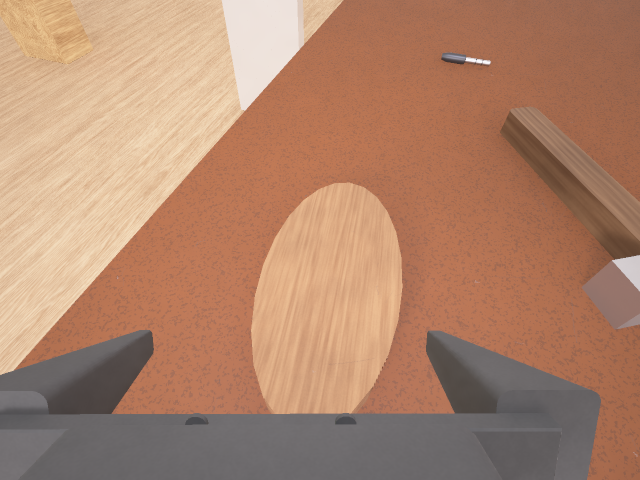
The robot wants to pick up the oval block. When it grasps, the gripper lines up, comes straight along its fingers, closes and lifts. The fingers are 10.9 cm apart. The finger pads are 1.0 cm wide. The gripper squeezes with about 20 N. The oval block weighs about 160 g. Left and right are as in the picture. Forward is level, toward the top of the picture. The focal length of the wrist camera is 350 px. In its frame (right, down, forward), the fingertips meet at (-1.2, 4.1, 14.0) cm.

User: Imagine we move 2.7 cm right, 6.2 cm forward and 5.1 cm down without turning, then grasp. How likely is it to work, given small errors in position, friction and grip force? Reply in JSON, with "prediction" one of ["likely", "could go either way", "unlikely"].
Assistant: {"prediction": "likely"}

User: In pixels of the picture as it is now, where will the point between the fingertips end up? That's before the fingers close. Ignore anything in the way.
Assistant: (343, 279)

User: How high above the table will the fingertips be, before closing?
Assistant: 1.4 cm
